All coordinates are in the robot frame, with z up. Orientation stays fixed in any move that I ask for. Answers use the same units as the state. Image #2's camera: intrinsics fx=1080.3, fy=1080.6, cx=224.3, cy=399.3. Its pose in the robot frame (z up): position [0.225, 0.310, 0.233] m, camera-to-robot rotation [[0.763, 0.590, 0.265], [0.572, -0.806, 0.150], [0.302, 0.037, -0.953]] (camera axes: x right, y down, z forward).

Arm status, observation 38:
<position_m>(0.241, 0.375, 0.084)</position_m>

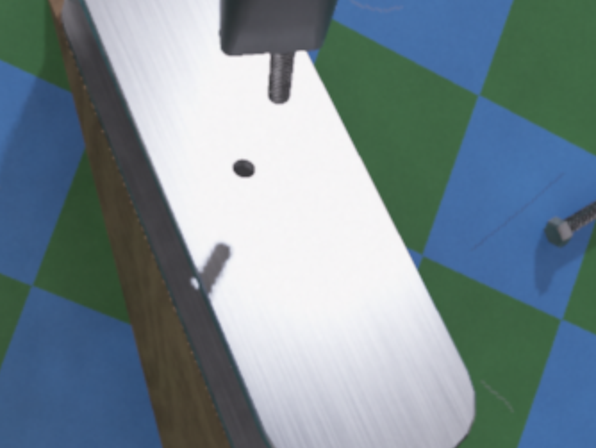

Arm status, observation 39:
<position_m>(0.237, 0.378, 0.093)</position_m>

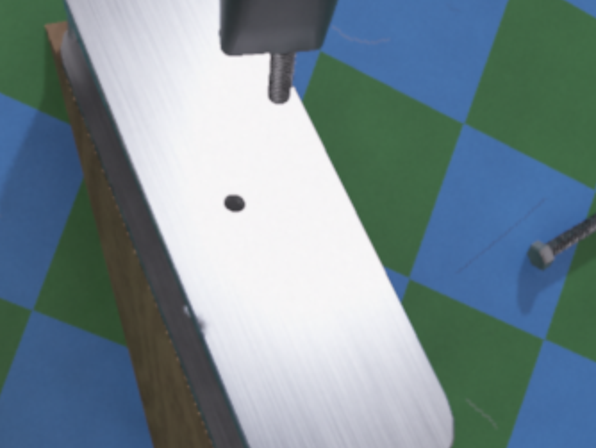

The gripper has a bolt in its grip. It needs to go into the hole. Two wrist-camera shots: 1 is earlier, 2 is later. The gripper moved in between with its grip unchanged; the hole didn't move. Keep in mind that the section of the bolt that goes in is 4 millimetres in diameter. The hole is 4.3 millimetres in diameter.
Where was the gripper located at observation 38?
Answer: (0.241, 0.375, 0.084)

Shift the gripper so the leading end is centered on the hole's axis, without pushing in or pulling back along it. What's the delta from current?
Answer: (-0.002, -0.001, 0.000)
